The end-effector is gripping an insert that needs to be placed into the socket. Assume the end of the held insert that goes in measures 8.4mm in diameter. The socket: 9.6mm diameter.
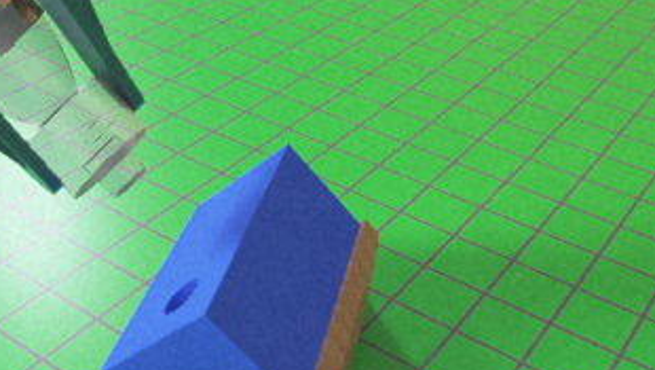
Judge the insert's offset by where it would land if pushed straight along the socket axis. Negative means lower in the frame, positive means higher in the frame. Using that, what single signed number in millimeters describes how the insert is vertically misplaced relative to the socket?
+8.6 mm
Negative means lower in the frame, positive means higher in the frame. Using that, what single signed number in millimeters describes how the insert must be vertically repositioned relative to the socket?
-8.6 mm
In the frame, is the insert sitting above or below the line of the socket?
Above
